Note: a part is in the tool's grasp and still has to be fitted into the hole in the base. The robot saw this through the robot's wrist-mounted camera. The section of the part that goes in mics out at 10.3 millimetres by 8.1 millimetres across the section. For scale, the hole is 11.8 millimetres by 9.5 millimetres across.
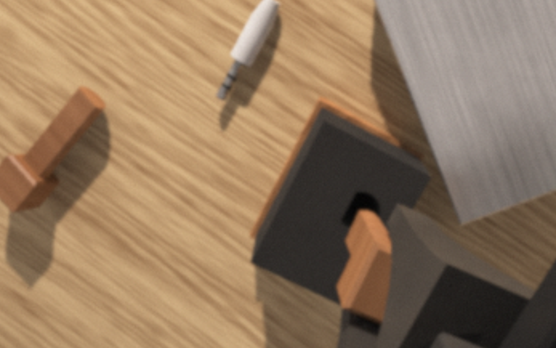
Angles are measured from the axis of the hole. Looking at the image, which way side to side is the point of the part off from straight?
Left
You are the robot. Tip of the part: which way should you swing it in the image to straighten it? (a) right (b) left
a
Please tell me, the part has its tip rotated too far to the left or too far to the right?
Too far to the left.
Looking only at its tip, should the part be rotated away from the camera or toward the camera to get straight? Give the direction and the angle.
Toward the camera, 4°
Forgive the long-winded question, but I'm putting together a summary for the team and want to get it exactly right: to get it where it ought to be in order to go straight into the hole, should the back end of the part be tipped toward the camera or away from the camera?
Away
